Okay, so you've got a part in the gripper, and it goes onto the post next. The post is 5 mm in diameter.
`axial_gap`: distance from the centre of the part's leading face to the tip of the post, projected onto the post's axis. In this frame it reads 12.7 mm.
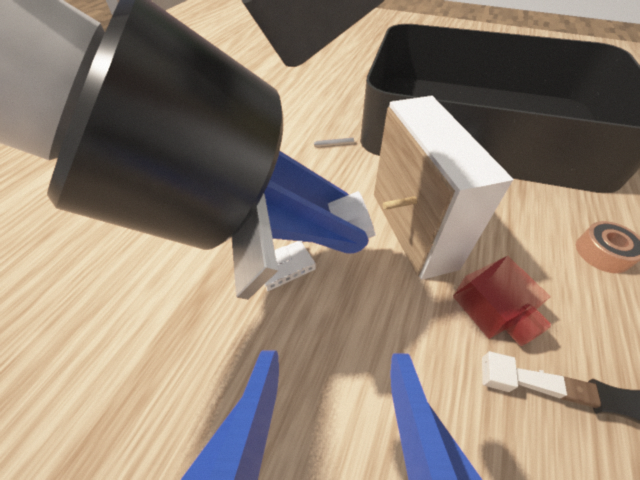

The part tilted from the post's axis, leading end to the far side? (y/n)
No
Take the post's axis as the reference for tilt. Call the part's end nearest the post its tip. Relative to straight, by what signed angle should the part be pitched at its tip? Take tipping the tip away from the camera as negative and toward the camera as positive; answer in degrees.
-14°
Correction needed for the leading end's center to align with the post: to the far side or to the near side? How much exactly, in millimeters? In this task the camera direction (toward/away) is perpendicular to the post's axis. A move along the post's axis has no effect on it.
2.6 mm to the far side
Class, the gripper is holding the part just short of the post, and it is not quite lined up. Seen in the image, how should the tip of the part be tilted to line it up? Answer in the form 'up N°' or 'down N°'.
down 10°
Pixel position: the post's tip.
(383, 206)
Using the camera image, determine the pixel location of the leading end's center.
(367, 213)
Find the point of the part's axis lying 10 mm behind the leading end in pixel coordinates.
(352, 219)
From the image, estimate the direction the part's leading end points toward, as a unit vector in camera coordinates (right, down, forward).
[0.93, -0.36, -0.08]
